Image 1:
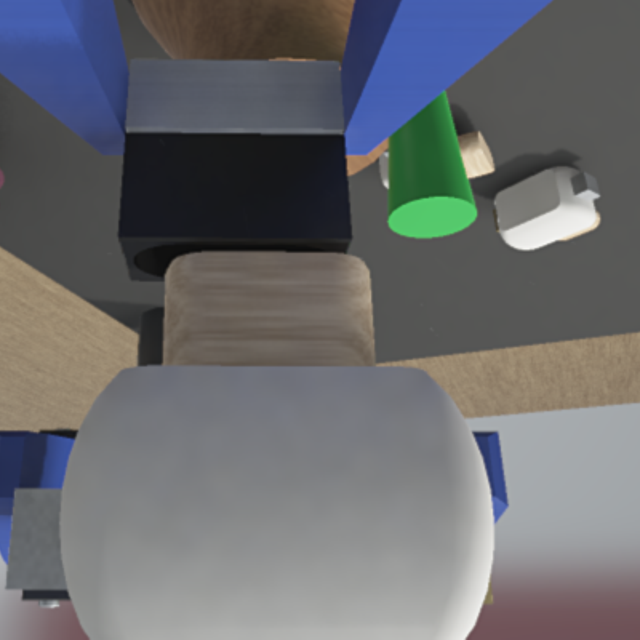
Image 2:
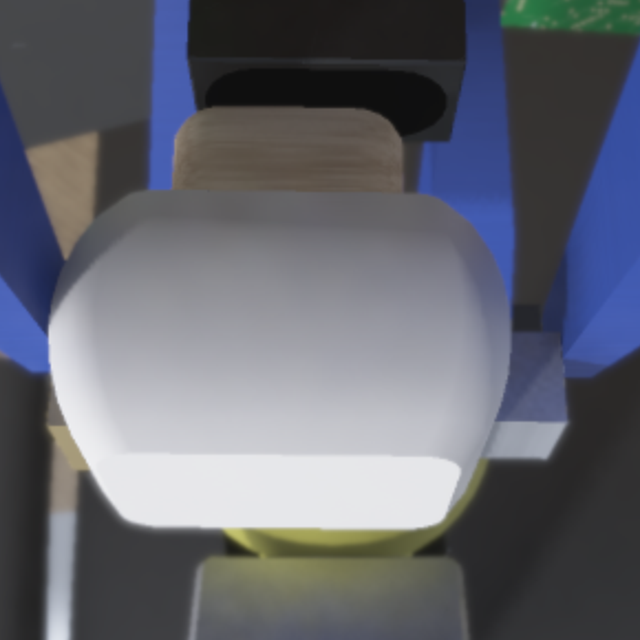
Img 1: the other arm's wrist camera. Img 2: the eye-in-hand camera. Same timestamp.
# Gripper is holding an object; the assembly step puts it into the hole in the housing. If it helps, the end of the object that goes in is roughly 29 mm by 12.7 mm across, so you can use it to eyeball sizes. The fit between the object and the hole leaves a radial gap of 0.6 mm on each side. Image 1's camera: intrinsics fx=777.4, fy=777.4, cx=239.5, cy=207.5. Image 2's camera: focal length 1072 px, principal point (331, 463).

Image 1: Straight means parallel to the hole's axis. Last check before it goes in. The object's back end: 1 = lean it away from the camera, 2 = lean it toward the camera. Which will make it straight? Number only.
2
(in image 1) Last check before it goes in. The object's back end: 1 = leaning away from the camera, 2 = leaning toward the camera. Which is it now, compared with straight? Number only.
1
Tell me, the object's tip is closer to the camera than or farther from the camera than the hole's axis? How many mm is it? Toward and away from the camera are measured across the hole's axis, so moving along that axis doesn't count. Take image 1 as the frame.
4.1 mm closer
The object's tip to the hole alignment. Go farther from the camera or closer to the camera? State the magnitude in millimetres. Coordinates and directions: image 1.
4.1 mm farther
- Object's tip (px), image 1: (267, 265)
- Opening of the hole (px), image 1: (234, 263)
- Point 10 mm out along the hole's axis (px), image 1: (234, 327)
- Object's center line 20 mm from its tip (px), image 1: (269, 408)
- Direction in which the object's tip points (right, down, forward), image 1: [0.00, -0.93, 0.37]
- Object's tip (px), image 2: (289, 138)
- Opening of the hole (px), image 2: (326, 104)
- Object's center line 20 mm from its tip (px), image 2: (285, 275)
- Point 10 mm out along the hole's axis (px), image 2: (325, 175)
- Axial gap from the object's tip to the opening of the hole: 2.1 mm
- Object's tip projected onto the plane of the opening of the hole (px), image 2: (289, 124)
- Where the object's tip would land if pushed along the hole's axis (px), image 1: (267, 252)
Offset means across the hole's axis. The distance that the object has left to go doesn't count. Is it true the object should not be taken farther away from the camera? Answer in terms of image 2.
Yes
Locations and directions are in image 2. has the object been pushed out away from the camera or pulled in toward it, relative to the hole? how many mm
pushed out away from the camera, 4.4 mm
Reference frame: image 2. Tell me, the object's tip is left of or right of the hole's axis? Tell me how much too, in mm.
4.6 mm left
